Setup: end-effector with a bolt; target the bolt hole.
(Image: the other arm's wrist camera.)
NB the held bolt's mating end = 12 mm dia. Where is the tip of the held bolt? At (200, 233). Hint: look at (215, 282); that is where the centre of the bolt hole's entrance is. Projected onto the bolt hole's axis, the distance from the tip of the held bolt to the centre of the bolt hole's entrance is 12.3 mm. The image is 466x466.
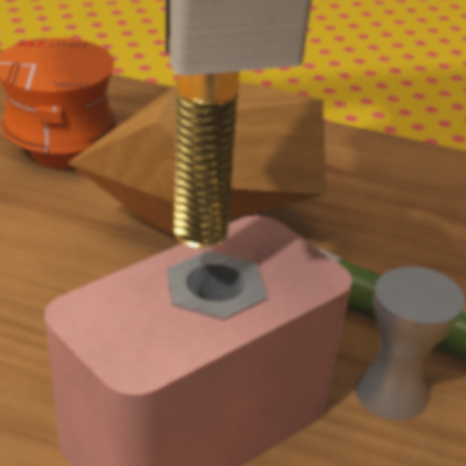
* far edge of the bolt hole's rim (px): (216, 264)
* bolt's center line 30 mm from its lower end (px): (206, 101)
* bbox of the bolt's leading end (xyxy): [174, 217, 227, 249]
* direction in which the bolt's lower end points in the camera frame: [-0.03, 0.69, 0.72]
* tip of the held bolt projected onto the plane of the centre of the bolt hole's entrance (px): (198, 278)

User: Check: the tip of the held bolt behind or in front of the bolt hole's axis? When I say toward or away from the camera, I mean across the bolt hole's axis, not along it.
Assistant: behind

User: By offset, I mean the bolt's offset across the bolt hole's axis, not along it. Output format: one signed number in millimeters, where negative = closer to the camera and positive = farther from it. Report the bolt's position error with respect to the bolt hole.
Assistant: 1.0

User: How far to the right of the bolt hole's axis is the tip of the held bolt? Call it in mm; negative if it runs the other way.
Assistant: -3.9
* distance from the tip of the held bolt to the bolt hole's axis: 4.0 mm
